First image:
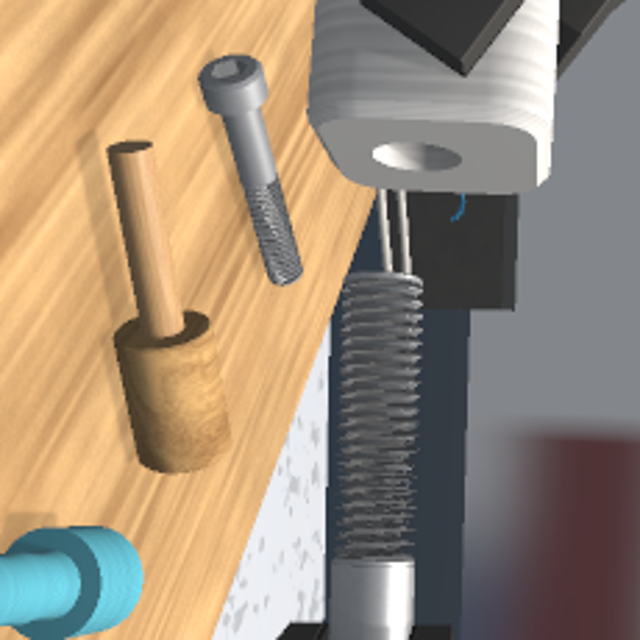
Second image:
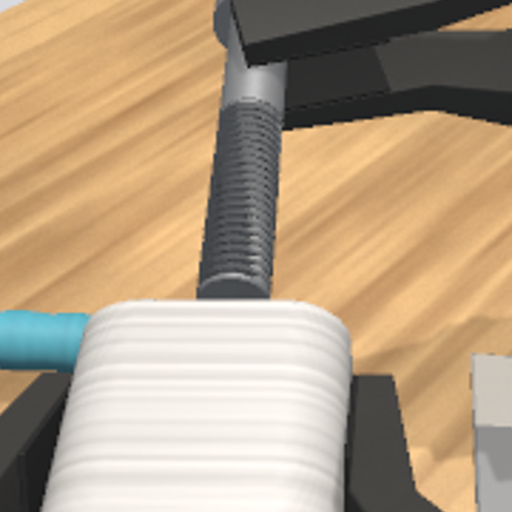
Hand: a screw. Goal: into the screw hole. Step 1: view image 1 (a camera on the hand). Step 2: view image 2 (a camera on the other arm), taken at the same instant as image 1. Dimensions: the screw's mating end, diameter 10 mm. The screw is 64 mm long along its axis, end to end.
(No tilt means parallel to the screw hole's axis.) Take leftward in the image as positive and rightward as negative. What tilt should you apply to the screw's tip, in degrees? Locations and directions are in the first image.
-2°
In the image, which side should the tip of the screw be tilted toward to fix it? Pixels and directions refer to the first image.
Right
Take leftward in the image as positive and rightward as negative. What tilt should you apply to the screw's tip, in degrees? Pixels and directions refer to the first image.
-2°
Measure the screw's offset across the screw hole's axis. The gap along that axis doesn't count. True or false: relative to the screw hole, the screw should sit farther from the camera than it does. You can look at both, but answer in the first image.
False
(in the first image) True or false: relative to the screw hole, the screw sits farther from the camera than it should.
True
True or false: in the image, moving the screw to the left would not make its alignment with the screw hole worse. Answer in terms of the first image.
False
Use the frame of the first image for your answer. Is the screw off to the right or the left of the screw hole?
It's off to the left.
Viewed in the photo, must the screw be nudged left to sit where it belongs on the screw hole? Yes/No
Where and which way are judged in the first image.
No
